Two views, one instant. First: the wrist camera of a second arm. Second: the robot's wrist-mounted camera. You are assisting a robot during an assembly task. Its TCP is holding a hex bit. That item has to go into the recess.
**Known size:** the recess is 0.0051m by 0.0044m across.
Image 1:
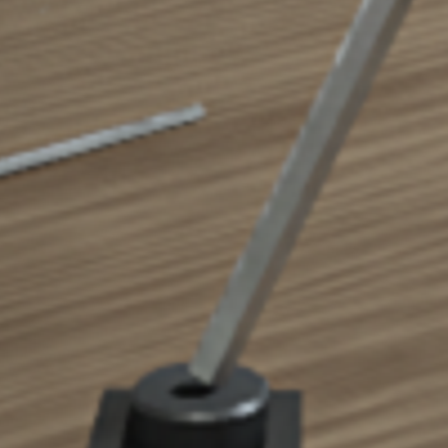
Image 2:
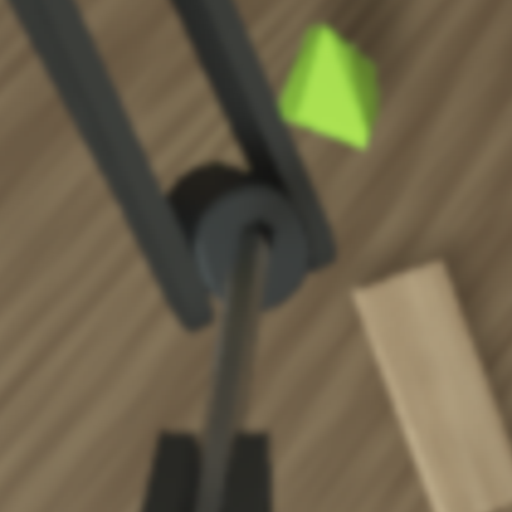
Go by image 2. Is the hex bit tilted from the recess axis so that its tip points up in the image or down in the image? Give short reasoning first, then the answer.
Tip at [250, 246]
50 mm back along its center line: [216, 476]
If it were straight, that would be at [416, 363]
The difference has a component of 102.9 px down in the image
At about 9.69 px/mm, that's 102.9 / 9.69 = 10.6 mm
Its back end leans asin(10.6 / 50) = 12° that way, so its tip points up in the image
=> up
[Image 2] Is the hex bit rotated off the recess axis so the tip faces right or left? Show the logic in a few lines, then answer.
Tip at [250, 246]
50 mm back along its center line: [216, 476]
If it were straight, that would be at [416, 363]
The difference has a component of 184.9 px left
At about 9.68 px/mm, that's 184.9 / 9.68 = 19.1 mm
Its back end leans asin(19.1 / 50) = 22° that way, so its tip points right
=> right
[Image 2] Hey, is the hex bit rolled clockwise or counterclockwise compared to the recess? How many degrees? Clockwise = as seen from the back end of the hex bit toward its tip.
Unclear from this view: somewhere between 24° clockwise and 7° counterclockwise. I'd look again from closer, or from another side.
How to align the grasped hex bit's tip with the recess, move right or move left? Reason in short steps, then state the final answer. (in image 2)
Tip at [250, 246], recess at [256, 238]
Gap along the axis ≈ 1.3 mm
Pushed straight in, it lands at [247, 244]
Its miss has a component of 9.5 px left
Scale that way ≈ 7.8 px/mm
Offset = 9.5 / 7.8 = 1.2 mm
=> right
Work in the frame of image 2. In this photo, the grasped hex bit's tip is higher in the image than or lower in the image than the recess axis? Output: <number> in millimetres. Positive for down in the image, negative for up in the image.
0.7
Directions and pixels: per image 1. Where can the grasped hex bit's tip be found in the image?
[205, 378]
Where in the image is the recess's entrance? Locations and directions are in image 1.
[192, 390]
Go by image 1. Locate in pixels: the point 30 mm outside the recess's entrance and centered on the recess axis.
[185, 101]
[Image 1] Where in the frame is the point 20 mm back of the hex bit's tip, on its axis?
[289, 204]
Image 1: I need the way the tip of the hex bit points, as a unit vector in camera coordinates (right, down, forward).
[-0.43, 0.89, 0.16]
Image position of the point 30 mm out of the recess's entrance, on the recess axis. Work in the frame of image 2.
[347, 300]
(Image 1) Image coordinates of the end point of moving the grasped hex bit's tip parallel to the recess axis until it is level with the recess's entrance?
[205, 390]
